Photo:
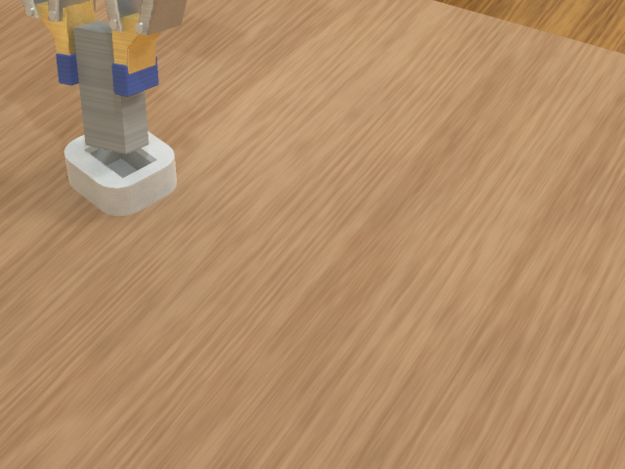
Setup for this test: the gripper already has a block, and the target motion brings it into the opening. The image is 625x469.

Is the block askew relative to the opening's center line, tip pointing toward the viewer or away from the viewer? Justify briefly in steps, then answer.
If it were straight, the block would be seen about 54° from end-on
It's seen about 71° from end-on
Its top leans 71 - 54 = 17° away from the viewer, so its tip points toward the viewer
=> toward
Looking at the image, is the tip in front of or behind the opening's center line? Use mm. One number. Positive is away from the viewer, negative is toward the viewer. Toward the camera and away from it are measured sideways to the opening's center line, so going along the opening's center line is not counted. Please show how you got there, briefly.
Tip at (117, 145), opening at (120, 154)
Gap along the axis ≈ 6.6 mm
Pushed straight in, it lands at (118, 156)
Its miss has a component of 1.0 px toward the viewer
Scale that way ≈ 1.23 px/mm
Offset = 1.0 / 1.23 = 0.8 mm
=> -0.8
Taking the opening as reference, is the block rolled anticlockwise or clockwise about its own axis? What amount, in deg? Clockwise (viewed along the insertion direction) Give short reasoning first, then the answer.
Across its tip, its midline runs from (98, 140) to (136, 149)
Matched to the opening, that would run from (102, 139) to (132, 151)
So it's rolled about 13° anticlockwise
=> anticlockwise, 13°
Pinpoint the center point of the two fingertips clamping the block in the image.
(108, 84)
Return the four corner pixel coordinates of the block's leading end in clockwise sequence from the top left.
(86, 145), (108, 136), (147, 145), (125, 154)
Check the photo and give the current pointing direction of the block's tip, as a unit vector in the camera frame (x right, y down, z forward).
[0.02, 0.91, 0.41]
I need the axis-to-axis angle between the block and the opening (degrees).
17°
